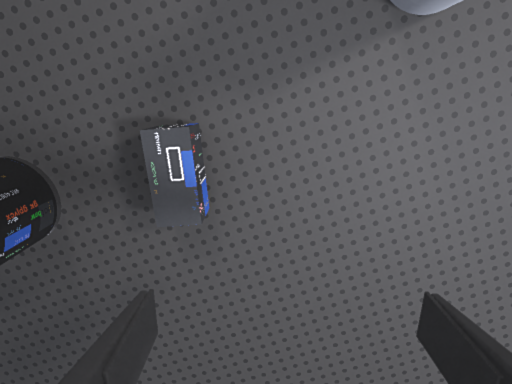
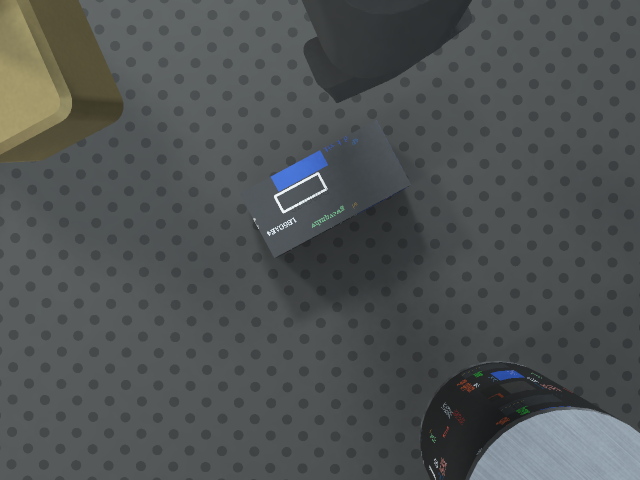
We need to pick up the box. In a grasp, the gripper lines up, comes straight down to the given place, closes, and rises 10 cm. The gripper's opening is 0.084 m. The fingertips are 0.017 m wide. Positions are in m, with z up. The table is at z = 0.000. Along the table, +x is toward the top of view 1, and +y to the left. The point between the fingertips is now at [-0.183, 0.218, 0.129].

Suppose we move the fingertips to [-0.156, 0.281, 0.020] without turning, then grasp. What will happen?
It's held firmly, and lifts cleanly.
